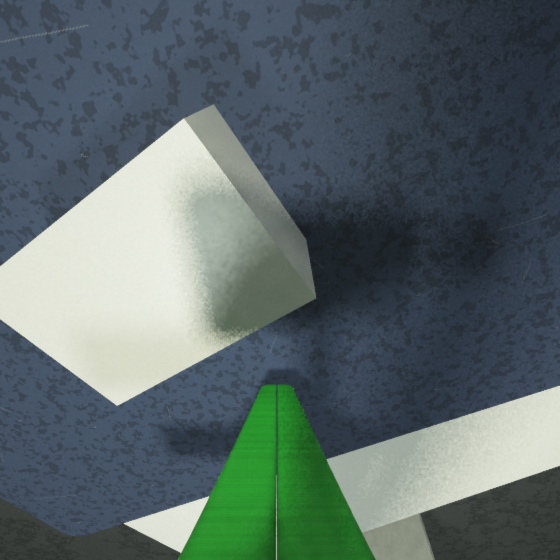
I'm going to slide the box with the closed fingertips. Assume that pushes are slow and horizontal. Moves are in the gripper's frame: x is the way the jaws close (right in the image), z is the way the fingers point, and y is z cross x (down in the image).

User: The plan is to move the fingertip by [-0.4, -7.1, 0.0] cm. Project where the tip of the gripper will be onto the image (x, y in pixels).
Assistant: [261, 211]

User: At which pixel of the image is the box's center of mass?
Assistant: [163, 262]

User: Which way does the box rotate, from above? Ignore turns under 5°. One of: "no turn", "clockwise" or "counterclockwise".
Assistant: counterclockwise

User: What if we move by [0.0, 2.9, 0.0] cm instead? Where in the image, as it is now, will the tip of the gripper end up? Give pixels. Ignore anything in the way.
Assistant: [276, 434]

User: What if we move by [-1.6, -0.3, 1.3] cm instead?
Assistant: [237, 358]
